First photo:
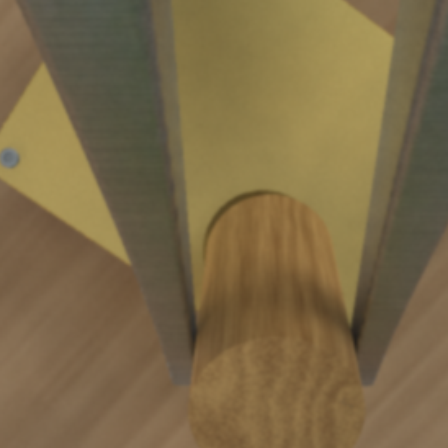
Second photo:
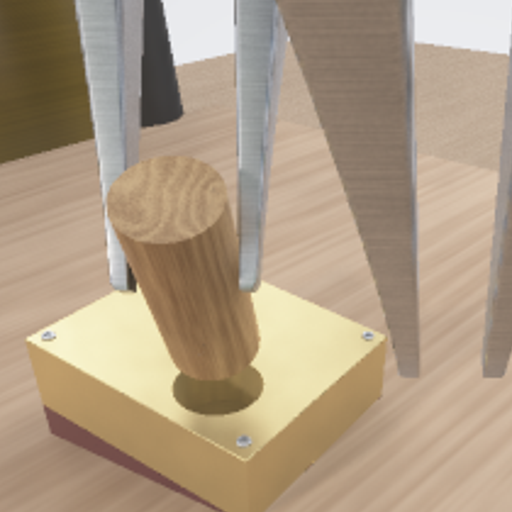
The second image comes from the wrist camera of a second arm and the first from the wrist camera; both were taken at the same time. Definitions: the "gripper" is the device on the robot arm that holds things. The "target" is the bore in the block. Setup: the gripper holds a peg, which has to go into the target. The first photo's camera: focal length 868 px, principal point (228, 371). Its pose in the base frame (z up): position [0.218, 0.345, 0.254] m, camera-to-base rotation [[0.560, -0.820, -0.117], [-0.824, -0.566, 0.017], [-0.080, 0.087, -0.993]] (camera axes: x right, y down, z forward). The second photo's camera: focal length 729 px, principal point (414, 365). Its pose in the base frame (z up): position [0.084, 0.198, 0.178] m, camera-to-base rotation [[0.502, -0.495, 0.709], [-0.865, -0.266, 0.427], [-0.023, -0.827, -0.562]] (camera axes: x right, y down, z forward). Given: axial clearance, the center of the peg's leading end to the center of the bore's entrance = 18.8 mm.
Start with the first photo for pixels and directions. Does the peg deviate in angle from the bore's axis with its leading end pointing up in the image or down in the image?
up

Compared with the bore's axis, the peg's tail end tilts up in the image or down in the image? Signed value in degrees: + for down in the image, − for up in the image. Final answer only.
+20.8

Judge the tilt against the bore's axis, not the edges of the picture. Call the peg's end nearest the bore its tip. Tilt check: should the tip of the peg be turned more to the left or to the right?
left

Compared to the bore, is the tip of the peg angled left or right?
Right.
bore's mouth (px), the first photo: (262, 251)
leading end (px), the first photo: (269, 255)
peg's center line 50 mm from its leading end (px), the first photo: (274, 365)
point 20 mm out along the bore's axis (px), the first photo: (270, 254)
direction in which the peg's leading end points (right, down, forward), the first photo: [0.02, -0.51, 0.86]
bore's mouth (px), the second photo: (218, 385)
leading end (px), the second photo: (215, 341)
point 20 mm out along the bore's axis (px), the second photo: (214, 338)
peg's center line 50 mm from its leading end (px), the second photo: (181, 240)
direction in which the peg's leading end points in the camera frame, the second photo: [-0.06, 0.51, 0.86]
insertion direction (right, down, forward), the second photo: [-0.11, 0.78, 0.62]
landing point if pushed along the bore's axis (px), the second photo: (218, 386)
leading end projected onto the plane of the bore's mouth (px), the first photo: (262, 252)
